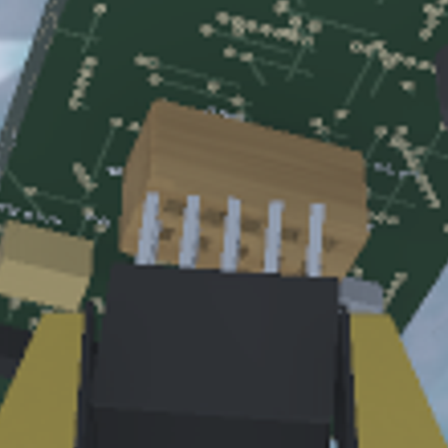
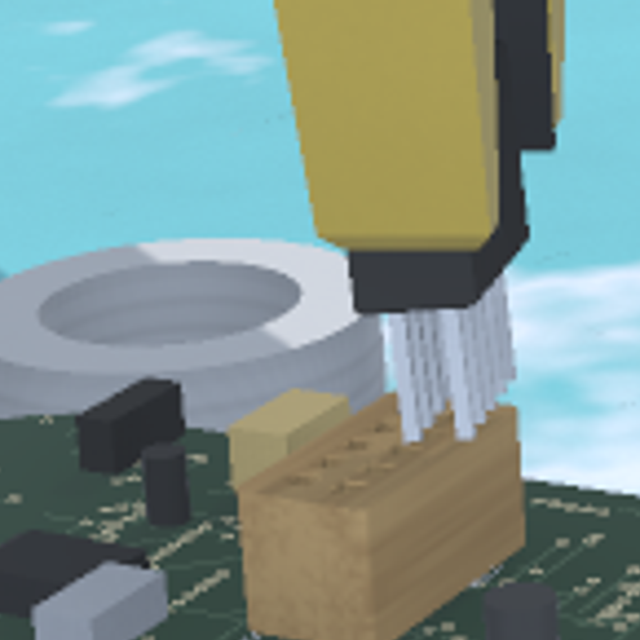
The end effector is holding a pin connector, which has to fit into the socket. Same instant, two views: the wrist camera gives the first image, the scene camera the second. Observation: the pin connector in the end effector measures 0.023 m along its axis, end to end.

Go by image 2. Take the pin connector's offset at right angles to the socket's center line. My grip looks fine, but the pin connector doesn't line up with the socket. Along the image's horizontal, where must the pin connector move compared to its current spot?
To the left of it.
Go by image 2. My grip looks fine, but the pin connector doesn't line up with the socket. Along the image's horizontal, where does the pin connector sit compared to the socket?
To the right of it.
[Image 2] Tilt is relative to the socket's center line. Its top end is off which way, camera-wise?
Away from the camera.
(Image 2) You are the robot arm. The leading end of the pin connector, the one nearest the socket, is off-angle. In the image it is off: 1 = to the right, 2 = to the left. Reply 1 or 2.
1
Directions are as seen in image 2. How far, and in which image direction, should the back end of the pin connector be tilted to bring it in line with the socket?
3° to the right
